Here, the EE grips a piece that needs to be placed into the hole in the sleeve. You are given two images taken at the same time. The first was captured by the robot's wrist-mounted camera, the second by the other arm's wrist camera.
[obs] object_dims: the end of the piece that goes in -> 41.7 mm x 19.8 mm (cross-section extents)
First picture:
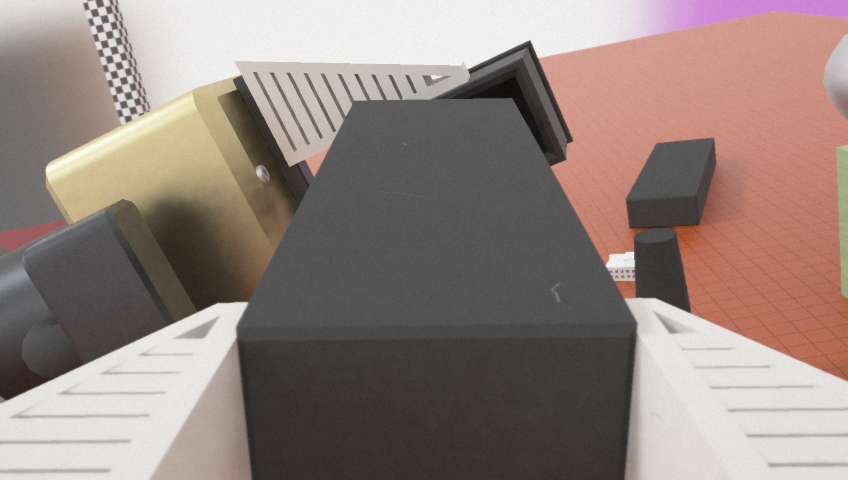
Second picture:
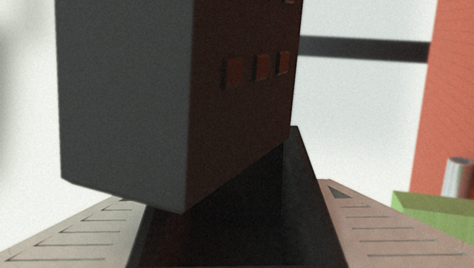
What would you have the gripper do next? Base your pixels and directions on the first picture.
Swing the piece's rear end 9.2° left, pivoting on its tip. Twist it 25.0° counterclockwise, as seen from its rear end. Shift the piece 5.8 mm right and 4.5 mm down in the image. Then guide it straight in.
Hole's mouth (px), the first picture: (457, 148)
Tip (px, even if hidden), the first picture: (433, 135)
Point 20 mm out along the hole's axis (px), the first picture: (447, 165)
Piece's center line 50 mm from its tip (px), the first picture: (434, 186)
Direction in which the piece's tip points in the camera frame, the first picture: [0.01, -0.34, 0.94]
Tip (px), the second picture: (196, 159)
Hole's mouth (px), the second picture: (235, 178)
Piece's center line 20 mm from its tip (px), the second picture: (202, 41)
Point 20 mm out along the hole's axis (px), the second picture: (234, 72)
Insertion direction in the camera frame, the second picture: [0.01, 0.92, 0.39]
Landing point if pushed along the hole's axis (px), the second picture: (198, 187)
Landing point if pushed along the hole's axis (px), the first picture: (436, 131)
